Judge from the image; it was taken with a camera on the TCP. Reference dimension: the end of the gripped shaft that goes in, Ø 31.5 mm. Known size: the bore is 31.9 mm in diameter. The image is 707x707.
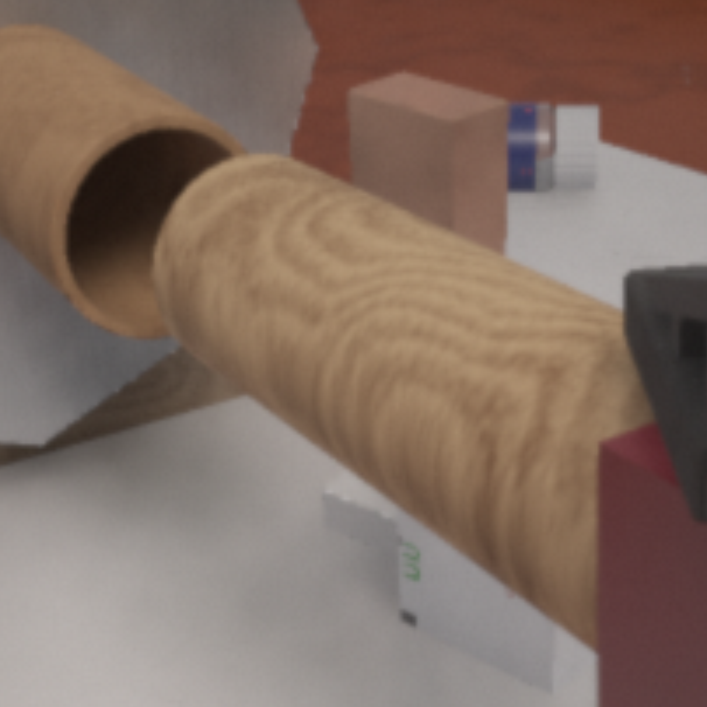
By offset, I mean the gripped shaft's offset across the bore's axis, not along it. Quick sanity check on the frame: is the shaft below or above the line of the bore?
Above
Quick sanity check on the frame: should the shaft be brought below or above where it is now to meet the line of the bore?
Below
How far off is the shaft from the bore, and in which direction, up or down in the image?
1.4 mm up
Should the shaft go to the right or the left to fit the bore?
It should go to the left.
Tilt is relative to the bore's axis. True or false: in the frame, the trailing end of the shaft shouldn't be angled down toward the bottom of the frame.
False
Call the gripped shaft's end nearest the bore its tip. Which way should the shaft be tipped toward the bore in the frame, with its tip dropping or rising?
rising
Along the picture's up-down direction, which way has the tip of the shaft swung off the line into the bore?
Downward
